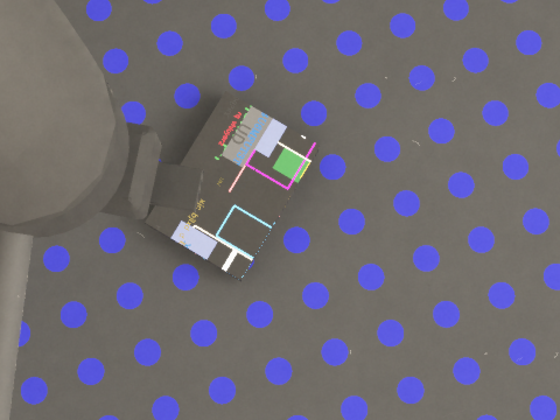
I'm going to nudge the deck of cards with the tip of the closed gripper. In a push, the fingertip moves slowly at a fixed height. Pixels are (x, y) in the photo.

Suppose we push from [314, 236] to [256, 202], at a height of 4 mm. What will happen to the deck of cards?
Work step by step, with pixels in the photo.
In the photo, it goes mostly left.
The center of mass is at [233, 186].
The push's line passes through the center of mass.
Pushing left, through the center of mass, slides it with almost no turn.
Answer: It slides along with almost no turn.
